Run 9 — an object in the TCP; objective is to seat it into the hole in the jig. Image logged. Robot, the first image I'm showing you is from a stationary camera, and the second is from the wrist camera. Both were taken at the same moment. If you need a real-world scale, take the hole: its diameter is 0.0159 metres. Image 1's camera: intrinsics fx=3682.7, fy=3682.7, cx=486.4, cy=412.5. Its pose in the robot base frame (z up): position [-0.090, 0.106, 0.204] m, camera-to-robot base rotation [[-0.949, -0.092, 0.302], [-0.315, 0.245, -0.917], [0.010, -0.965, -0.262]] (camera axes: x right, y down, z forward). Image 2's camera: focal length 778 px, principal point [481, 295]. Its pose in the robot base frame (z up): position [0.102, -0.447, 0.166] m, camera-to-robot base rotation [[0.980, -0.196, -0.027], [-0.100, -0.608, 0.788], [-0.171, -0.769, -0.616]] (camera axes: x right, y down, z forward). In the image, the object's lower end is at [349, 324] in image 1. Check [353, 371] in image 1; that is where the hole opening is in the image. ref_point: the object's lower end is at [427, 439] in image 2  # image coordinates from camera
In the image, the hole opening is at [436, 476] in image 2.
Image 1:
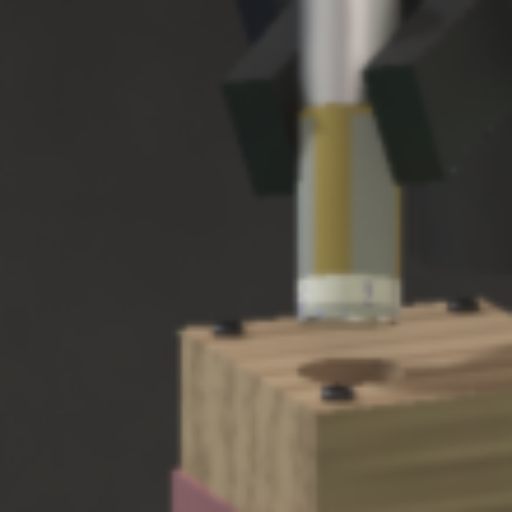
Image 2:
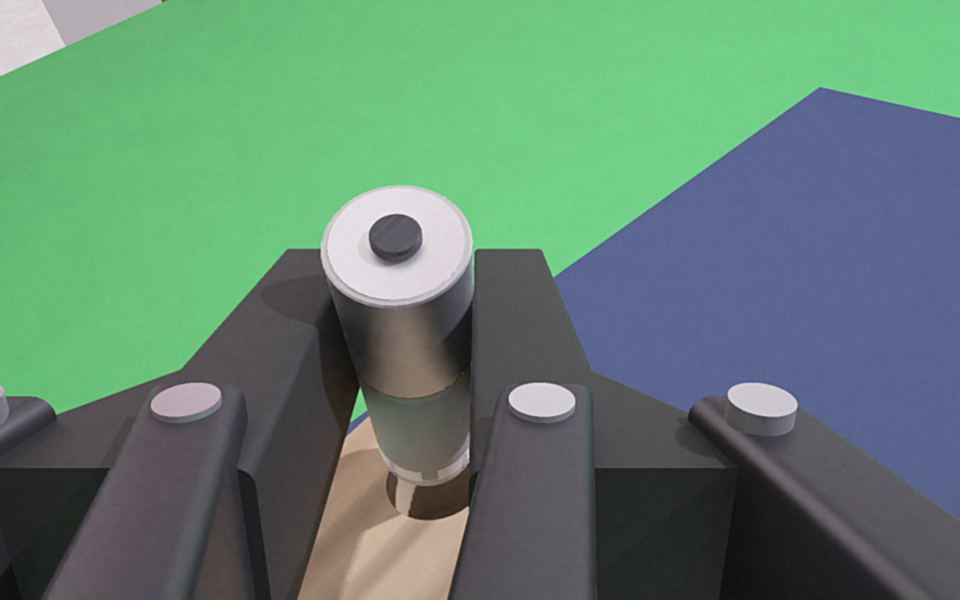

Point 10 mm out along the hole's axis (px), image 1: [353, 302]
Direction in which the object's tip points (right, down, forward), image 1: [0.00, 0.99, -0.11]
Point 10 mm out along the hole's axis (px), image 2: [422, 432]
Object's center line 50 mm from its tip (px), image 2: [396, 241]
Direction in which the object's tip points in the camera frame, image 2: [0.00, 0.53, 0.85]
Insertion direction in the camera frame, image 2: [0.17, 0.77, 0.62]
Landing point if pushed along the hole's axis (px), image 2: [437, 470]
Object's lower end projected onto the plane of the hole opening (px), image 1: [349, 372]
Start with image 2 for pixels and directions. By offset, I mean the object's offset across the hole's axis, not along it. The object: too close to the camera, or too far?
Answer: Too far
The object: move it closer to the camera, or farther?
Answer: Closer
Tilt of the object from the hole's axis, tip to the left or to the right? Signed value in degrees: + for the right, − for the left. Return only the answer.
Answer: -3.4
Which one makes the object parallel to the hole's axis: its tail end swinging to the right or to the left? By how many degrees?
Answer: Left, 3.4°
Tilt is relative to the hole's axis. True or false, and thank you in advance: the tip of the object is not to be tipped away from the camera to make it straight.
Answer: True
